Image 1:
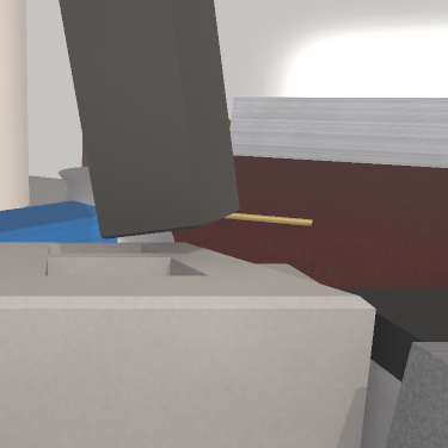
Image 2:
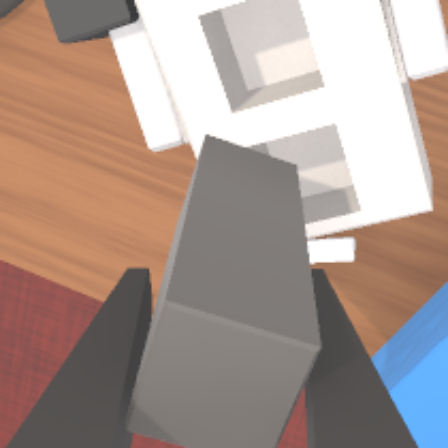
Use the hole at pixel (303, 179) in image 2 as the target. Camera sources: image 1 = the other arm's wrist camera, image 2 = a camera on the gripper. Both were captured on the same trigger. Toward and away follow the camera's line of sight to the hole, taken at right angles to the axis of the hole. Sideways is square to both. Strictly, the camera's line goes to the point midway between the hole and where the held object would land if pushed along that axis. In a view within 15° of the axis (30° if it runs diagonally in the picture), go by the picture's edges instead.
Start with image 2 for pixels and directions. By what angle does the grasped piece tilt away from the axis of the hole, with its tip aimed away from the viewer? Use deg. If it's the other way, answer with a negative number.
8

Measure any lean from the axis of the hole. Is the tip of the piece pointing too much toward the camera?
No

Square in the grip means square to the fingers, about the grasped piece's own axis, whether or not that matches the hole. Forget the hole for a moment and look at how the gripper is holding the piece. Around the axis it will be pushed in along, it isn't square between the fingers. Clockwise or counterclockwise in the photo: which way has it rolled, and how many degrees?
clockwise, 19 degrees

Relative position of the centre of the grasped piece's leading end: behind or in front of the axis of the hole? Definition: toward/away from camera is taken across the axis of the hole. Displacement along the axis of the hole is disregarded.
Behind

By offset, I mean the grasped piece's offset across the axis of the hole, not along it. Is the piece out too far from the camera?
Yes

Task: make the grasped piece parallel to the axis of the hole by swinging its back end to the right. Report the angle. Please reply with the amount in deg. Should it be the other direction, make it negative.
-8
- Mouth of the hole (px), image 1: (99, 247)
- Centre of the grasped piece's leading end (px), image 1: (171, 225)
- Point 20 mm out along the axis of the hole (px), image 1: (100, 165)
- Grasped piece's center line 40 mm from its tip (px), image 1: (145, 50)
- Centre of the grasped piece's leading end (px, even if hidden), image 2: (236, 192)
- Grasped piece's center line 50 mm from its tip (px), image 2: (229, 270)
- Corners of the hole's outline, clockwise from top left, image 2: (244, 147), (335, 123), (361, 211), (274, 231)
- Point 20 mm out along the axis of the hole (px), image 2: (292, 210)
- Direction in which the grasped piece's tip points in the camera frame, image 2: [-0.02, -0.45, 0.89]
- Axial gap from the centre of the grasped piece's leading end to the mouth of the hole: 5.7 mm
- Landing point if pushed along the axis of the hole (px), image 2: (240, 183)
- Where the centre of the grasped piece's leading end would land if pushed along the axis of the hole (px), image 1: (170, 248)

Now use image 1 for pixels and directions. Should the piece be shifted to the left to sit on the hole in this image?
Yes

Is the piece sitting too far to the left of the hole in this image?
No

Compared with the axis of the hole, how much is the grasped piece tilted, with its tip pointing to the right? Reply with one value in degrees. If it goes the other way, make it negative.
11
